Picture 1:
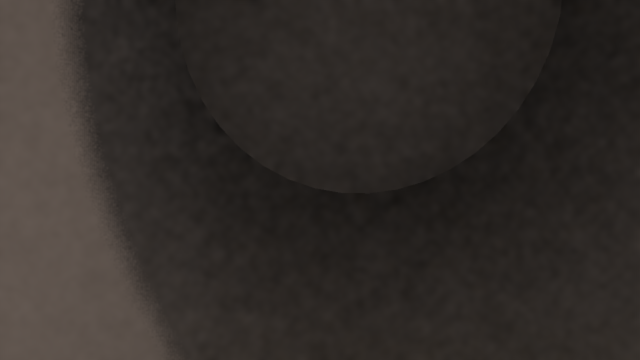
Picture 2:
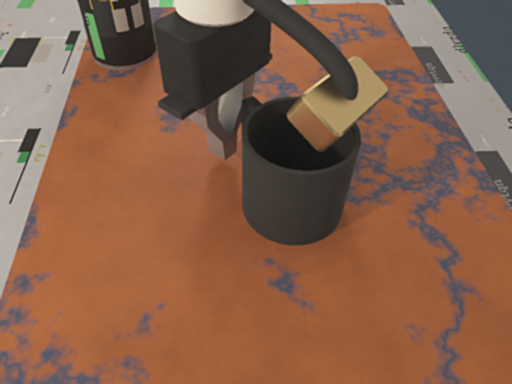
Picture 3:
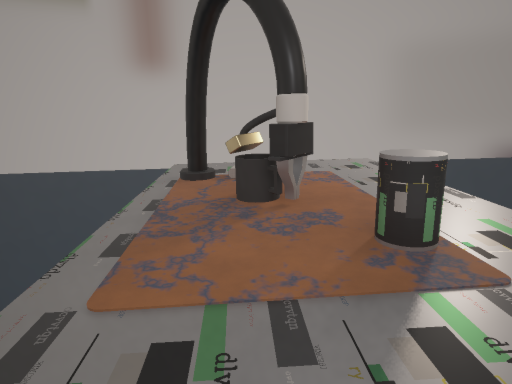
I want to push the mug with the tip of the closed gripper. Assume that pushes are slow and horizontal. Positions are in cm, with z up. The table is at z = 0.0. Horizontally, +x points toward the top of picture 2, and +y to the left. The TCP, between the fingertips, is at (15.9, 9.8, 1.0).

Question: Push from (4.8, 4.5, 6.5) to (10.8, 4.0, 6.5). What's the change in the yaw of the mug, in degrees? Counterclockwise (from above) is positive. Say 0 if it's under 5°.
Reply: 0
